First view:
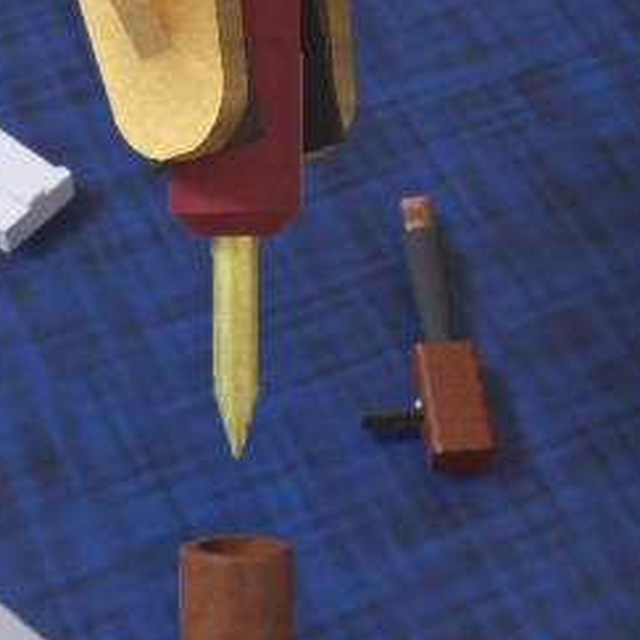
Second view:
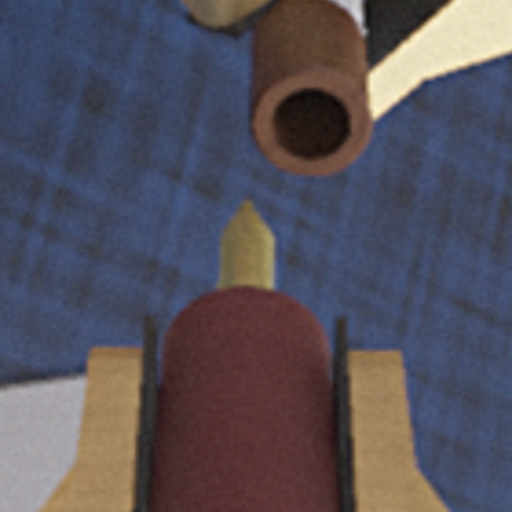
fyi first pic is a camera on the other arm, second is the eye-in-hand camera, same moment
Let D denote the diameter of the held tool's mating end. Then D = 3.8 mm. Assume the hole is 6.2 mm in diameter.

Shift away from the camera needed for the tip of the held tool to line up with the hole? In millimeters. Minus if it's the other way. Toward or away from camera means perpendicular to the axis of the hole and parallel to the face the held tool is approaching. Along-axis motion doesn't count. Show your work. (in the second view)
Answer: The second view: tip at (246, 203), hole at (311, 124)
The first view: tip at (237, 457), hole at (235, 545)
Let g be the gap along the axis, d the offset away from the second view's camera, and s the offset to the right in the second view
s ≈ -5.0 mm
In the second view it looks 5.6 mm out along the axis: 0.45 g + 0.89 d + 0.03 s = 5.6
In the first view it looks 7.5 mm out along the axis: 0.98 g + 0.12 d - 0.18 s = 7.5
Solving: g = 6.3 mm, d = 3.3 mm
Answer: -3.3
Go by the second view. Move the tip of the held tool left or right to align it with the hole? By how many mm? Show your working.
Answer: Tip at (246, 203), hole at (311, 124)
Gap along the axis ≈ 6.4 mm
Pushed straight in, it lands at (246, 163)
Its miss has a component of 65.5 px left
Scale that way ≈ 13.02 px/mm
Offset = 65.5 / 13.02 = 5.0 mm
Answer: 5.0 mm right
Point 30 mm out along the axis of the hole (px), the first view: (232, 176)
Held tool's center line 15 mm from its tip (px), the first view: (235, 281)
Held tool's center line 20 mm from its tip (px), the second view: (245, 351)
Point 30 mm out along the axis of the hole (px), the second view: (322, 338)
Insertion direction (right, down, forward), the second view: [0.03, -0.39, 0.92]
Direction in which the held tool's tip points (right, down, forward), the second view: [0.03, -0.39, 0.92]
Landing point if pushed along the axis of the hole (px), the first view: (237, 530)
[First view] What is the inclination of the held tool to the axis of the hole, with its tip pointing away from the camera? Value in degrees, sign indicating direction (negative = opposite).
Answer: 0
